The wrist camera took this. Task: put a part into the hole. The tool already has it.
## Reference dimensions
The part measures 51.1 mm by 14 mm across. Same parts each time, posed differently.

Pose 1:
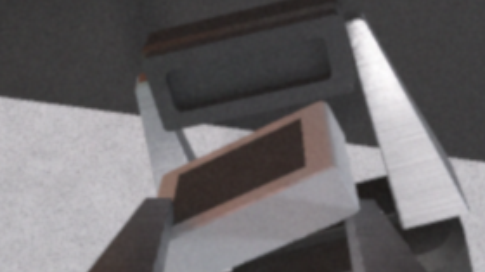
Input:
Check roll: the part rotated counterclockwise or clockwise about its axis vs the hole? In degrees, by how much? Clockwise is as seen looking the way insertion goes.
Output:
14.0° counterclockwise

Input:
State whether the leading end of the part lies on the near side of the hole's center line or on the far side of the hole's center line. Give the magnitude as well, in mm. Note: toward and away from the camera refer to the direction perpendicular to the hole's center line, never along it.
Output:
8.6 mm to the far side

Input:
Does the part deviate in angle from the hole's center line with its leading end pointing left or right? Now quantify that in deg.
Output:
0.0°
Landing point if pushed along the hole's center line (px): (253, 100)

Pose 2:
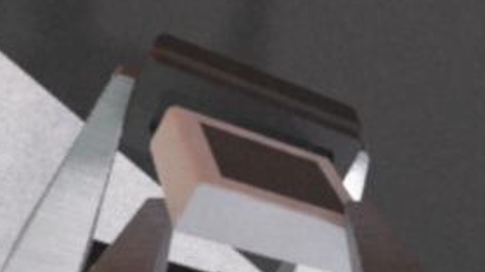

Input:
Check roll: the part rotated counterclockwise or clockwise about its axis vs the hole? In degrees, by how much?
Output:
4.9° clockwise

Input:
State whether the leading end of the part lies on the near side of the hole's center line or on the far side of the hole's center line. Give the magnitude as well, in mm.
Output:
0.1 mm to the far side

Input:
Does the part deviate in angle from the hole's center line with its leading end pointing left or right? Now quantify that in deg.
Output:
14.8° left
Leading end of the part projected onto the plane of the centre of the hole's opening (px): (243, 143)

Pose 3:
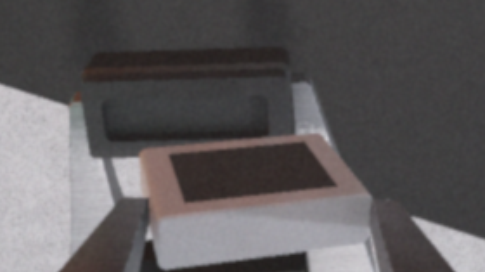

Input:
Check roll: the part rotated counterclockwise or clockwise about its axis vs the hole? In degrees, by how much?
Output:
3.5° clockwise

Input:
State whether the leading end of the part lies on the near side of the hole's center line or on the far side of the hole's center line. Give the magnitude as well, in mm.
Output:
3.7 mm to the near side

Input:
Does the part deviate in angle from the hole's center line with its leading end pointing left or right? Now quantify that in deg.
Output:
14.6° left
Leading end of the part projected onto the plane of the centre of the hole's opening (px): (237, 116)

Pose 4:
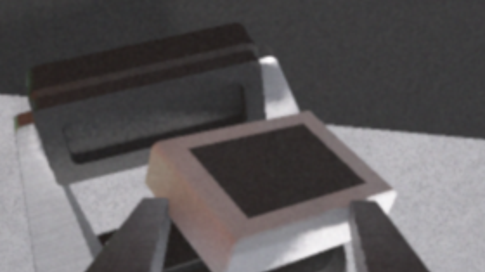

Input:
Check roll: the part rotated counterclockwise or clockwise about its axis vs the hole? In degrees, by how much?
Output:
18.0° clockwise

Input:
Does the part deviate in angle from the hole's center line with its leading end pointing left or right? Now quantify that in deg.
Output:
15.8° left
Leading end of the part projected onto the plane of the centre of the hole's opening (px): (213, 105)
